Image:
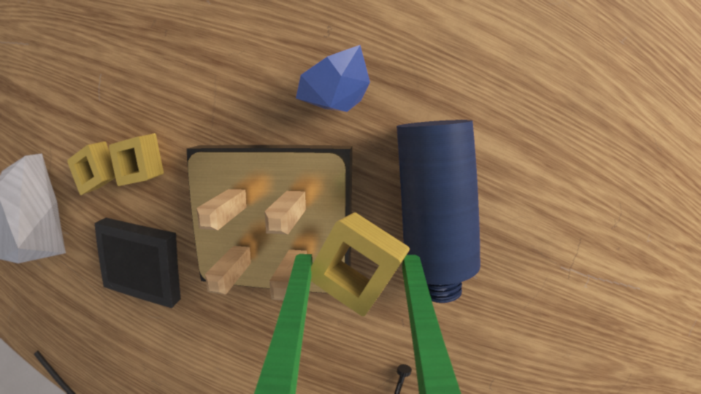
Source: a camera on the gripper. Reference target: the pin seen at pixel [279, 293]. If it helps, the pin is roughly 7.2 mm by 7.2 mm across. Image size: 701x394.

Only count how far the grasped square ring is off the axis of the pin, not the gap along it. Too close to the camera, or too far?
Too close.
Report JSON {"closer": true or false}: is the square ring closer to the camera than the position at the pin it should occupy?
{"closer": true}
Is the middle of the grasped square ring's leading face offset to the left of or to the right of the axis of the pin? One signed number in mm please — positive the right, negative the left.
21.1
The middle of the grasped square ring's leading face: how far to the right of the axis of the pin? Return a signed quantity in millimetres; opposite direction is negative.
21.1
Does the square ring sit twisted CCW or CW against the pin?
It sits twisted 28° CW.
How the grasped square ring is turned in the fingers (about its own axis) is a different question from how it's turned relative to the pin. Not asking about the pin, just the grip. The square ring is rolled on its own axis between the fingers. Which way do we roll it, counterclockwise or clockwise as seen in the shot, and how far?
Counterclockwise, 29°
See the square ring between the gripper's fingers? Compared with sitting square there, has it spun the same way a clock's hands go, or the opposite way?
It has spun the same way as a clock's hands, by 29°.
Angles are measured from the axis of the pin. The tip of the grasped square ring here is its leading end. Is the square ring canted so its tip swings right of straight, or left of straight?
Right
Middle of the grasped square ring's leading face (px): (365, 256)
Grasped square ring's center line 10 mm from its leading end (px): (354, 266)
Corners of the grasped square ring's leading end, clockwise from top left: (354, 211), (410, 247), (376, 299), (324, 263)
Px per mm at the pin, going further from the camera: 2.5
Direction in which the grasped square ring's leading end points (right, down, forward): [0.32, -0.12, 0.94]
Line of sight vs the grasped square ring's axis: 23°
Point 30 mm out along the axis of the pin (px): (250, 348)
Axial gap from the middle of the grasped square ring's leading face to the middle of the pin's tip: 2.8 mm
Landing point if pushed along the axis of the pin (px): (366, 252)
